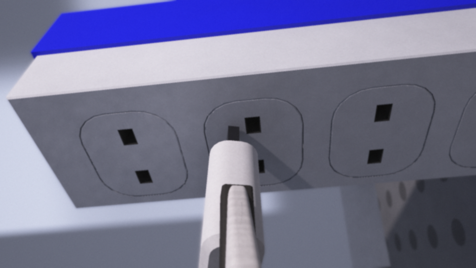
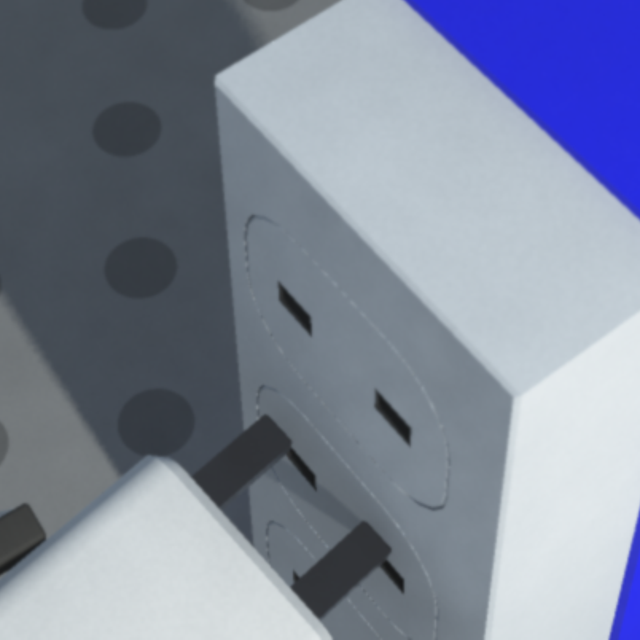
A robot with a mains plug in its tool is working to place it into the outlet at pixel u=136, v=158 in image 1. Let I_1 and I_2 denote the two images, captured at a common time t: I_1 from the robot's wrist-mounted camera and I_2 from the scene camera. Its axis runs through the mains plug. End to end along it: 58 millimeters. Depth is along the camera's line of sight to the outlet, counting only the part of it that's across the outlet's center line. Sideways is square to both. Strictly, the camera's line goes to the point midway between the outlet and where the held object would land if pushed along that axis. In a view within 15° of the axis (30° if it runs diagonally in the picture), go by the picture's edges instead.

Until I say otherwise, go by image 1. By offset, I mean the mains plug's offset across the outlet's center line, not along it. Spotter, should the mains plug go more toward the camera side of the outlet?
No
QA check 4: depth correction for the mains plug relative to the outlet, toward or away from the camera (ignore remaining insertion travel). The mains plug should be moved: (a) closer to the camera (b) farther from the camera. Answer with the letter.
b
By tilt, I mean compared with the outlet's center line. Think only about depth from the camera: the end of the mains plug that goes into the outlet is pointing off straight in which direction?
Away from the camera
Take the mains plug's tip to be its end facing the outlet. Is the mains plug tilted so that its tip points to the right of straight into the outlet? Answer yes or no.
yes
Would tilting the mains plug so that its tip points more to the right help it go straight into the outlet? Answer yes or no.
no
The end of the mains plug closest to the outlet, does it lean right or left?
It leans right.
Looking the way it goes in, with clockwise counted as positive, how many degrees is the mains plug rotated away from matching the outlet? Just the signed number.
+13
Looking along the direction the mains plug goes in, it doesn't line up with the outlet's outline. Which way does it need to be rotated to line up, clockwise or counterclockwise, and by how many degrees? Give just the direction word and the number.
counterclockwise 13
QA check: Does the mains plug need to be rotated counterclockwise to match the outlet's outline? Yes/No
Yes
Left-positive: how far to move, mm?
35.4 mm
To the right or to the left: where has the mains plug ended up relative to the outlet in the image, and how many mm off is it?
To the right, 35.4 mm
